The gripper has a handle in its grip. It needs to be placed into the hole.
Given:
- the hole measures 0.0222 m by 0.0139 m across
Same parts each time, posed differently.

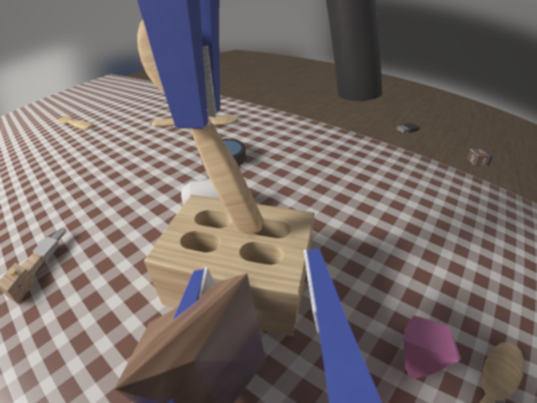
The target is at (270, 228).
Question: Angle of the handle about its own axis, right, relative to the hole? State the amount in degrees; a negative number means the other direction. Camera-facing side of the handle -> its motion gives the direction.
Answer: 0
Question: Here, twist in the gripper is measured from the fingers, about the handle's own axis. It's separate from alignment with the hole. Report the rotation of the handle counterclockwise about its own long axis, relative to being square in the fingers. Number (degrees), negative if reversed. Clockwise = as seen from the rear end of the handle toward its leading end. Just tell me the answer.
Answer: 1
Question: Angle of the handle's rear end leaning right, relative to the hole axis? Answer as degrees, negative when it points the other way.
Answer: -21
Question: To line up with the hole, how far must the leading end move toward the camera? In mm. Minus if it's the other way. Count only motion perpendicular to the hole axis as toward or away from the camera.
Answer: -4.3
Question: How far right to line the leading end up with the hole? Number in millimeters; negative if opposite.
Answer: 9.0
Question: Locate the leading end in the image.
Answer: (253, 230)
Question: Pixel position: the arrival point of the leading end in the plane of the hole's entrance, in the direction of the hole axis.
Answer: (253, 233)

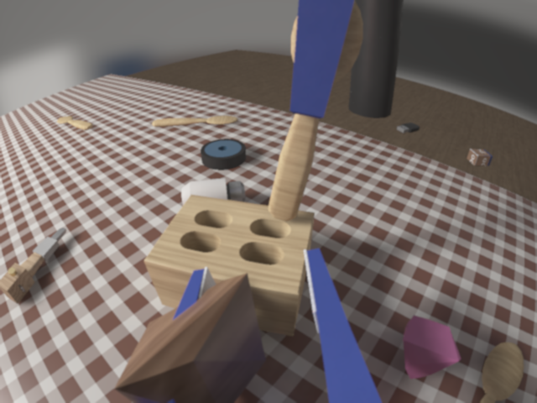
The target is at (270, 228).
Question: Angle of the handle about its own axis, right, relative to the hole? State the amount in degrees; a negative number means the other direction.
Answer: 2
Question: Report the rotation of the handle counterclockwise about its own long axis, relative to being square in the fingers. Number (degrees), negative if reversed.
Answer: 0
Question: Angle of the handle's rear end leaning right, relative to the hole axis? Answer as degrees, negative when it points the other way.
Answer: 10
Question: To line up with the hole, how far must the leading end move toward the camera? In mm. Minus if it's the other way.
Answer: 5.4
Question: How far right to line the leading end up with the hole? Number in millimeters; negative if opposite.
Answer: -5.8
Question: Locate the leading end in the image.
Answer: (281, 217)
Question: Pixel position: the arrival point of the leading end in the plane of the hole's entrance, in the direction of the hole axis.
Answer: (281, 221)

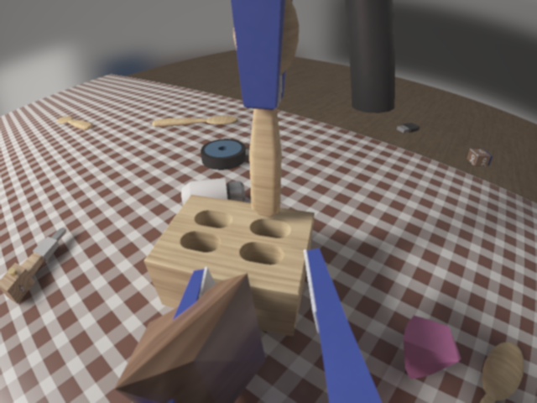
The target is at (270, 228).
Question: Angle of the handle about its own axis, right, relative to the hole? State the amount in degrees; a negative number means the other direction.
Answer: -2
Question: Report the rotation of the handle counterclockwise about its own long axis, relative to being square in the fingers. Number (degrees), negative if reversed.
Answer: -2
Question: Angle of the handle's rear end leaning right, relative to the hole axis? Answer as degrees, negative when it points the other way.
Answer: 0
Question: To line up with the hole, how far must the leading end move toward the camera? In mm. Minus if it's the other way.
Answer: 8.4
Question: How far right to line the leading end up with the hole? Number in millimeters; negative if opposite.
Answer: 2.3
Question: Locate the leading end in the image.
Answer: (265, 213)
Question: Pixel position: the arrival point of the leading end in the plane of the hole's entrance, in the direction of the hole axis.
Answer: (265, 218)

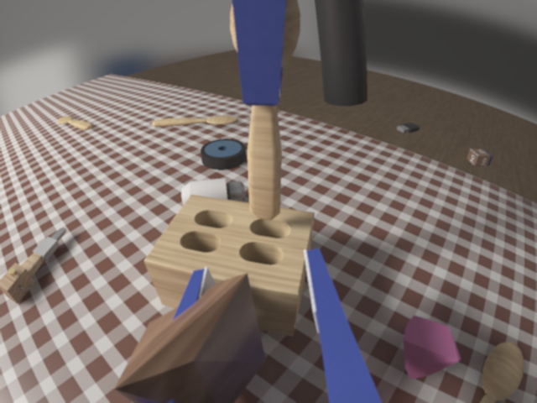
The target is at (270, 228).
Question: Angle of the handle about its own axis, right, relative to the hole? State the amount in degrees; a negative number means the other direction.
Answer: 0
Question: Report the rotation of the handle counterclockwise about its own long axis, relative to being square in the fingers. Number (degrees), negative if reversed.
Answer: -8
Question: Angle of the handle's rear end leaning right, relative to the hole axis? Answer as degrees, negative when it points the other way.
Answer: 0
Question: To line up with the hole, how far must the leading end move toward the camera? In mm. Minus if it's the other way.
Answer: 0.6
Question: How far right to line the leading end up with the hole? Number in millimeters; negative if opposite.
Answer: 2.7
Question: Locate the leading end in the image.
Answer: (264, 216)
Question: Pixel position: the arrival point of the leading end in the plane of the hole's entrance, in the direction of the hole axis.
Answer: (265, 227)

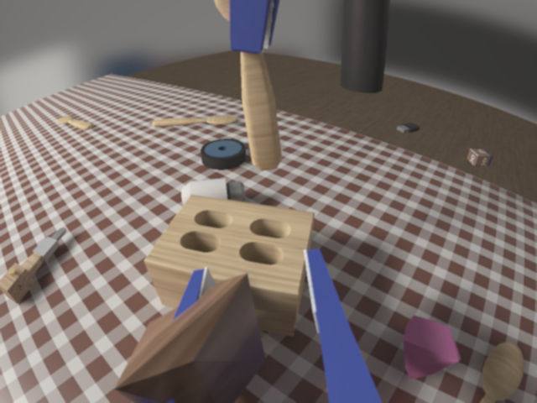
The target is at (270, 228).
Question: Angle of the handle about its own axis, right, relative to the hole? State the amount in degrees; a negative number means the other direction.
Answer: 16
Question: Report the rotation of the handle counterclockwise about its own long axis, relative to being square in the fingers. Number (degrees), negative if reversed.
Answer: 17
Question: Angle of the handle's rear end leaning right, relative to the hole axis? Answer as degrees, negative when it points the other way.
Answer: -7
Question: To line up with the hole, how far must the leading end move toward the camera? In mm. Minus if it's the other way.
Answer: 18.3
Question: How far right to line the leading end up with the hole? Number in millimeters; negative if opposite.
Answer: 1.1
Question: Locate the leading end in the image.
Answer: (268, 168)
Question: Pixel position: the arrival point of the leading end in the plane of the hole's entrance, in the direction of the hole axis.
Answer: (268, 207)
